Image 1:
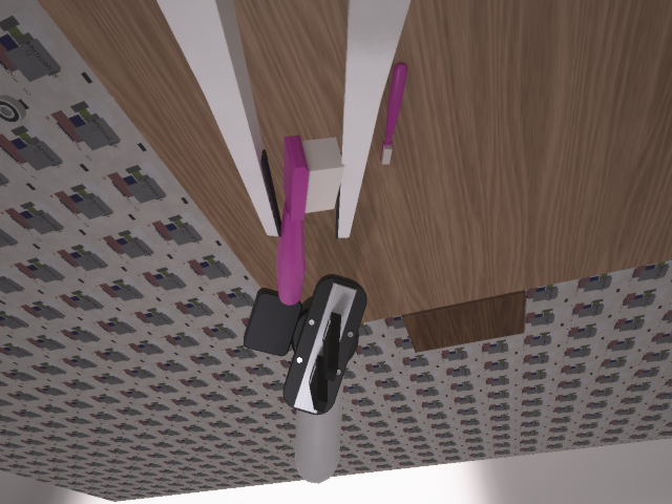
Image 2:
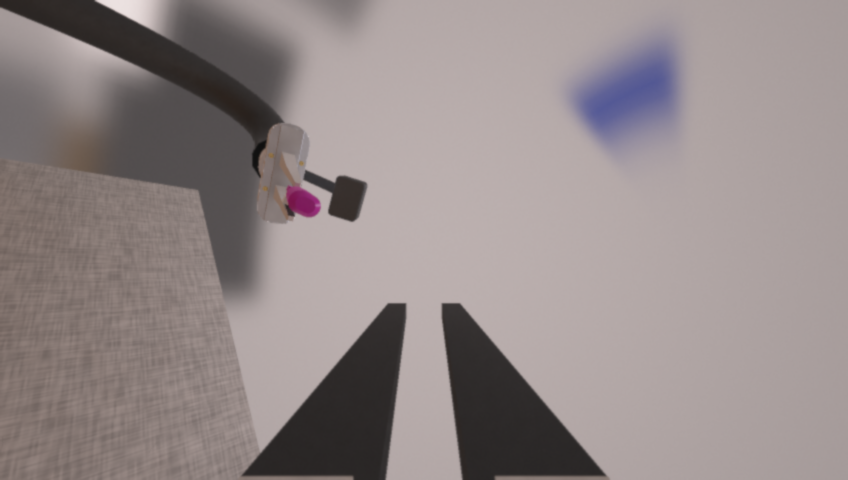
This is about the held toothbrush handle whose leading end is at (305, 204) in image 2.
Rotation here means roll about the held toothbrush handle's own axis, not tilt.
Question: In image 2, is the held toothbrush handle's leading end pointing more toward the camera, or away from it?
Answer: Toward
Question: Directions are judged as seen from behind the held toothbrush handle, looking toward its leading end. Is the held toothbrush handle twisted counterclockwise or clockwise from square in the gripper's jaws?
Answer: Counterclockwise
